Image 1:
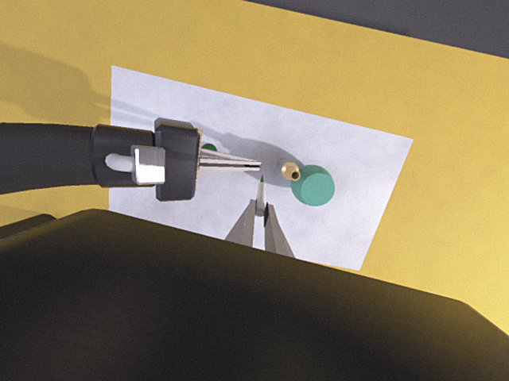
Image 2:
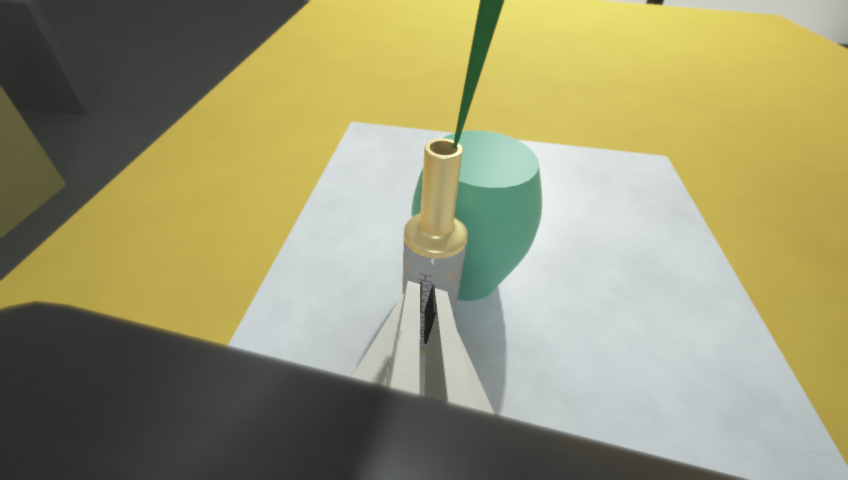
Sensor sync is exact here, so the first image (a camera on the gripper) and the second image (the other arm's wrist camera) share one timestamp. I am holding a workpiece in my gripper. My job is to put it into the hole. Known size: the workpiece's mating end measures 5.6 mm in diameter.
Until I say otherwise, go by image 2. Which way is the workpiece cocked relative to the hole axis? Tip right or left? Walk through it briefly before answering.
Tip at (454, 147)
30 mm back along its center line: (484, 31)
If it were straight, that would be at (468, 28)
The difference has a component of 15.9 px right
At about 4.46 px/mm, that's 15.9 / 4.46 = 3.6 mm
Its back end leans asin(3.6 / 30) = 7° that way, so its tip points left
Final answer: Left

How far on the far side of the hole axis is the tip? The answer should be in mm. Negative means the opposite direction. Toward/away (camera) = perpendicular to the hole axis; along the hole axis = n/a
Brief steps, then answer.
Image 2: tip at (454, 147), hole at (443, 147)
Image 1: tip at (262, 175), hole at (295, 175)
Let g be the gap along the axis, d the offset away from image 2's camera, and s the offset to the right in image 2
s ≈ 3.6 mm
In image 2 it looks 0.3 mm out along the axis: 0.87 g + 0.49 d - 0.01 s = 0.3
In image 1 it looks -32.7 mm out along the axis: 0.27 g + 0.83 d + 0.49 s = -32.7
Solving: g = 29.1 mm, d = -51.0 mm
Final answer: -51.0
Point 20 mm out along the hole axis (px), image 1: (298, 178)
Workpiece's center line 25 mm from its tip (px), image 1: (262, 180)
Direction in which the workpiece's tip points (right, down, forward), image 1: [0.03, -0.35, 0.94]
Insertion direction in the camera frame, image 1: [-0.01, -0.24, 0.97]
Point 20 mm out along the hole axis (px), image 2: (448, 101)
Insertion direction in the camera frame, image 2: [-0.05, 0.72, 0.69]
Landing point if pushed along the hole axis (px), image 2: (445, 228)
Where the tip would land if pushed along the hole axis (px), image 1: (262, 171)

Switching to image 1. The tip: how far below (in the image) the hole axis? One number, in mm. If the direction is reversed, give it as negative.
-6.0
